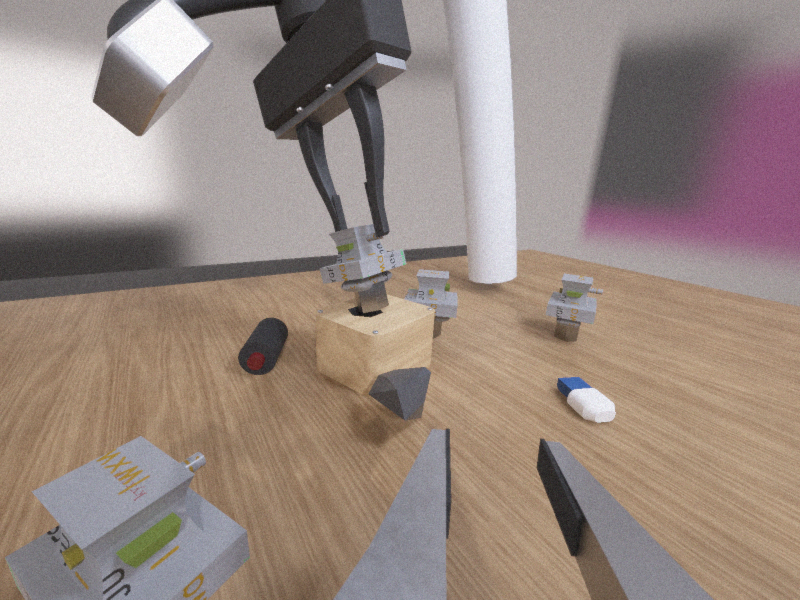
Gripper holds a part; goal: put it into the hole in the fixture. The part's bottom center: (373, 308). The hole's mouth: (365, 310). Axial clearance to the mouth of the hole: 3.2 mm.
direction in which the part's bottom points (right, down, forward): [0.21, 0.96, 0.17]
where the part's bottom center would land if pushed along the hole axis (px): (373, 312)
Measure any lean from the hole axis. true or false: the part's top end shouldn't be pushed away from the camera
true
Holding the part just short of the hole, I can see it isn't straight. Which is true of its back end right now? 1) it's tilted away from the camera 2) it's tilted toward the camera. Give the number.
1
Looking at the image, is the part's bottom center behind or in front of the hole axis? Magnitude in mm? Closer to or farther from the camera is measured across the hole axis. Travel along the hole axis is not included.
3 mm in front
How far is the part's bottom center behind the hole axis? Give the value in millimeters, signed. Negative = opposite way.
-3
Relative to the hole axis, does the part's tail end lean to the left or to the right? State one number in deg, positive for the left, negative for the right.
14
